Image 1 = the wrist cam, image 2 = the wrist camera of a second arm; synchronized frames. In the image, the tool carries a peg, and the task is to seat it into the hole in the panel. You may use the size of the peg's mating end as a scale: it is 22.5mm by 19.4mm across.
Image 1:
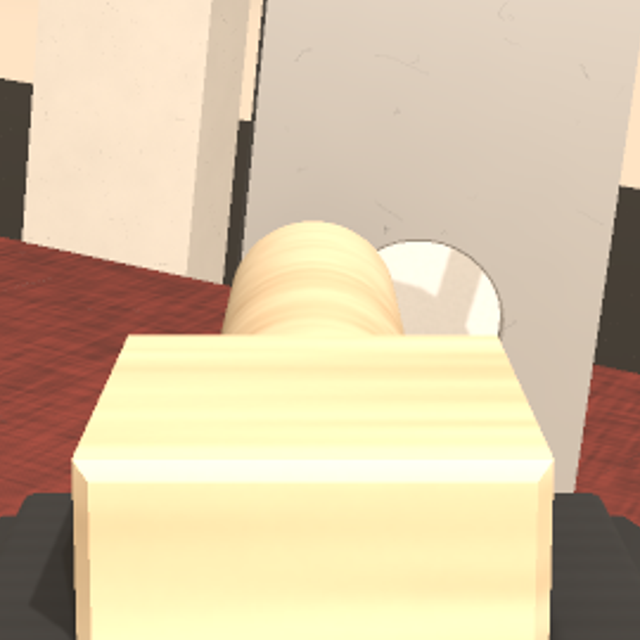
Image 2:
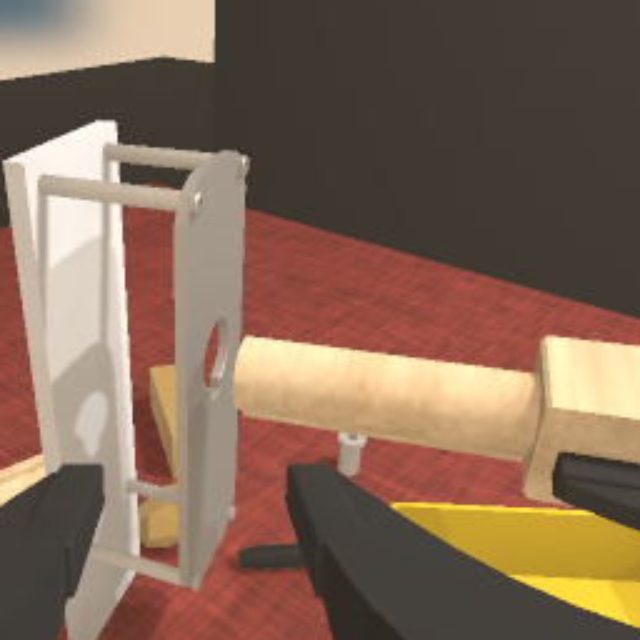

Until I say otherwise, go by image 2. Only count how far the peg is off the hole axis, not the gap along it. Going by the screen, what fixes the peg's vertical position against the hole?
Bring it higher
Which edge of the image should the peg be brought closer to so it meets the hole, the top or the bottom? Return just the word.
top
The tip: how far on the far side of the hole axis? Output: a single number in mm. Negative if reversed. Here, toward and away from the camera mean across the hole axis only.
-13
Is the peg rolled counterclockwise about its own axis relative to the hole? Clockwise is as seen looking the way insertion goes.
Yes
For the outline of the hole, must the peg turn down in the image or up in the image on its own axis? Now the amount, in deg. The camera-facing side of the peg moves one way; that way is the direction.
6.1° up
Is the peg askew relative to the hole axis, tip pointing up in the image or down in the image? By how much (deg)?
3.0° down
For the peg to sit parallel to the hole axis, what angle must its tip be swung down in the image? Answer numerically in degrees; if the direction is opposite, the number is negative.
-3.0
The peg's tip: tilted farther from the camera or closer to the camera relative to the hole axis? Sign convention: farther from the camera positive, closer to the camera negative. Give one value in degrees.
-0.7
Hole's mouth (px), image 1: (417, 323)
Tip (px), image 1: (312, 302)
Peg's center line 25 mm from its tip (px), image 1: (312, 356)
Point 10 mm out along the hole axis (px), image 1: (419, 345)
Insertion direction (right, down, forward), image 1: [0.04, -0.21, 0.98]
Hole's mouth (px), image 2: (216, 354)
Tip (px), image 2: (243, 372)
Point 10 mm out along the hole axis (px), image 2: (249, 361)
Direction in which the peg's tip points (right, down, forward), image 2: [-0.94, -0.13, 0.31]
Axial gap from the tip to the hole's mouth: 12 mm
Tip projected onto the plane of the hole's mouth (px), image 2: (200, 363)
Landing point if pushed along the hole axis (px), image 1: (317, 277)
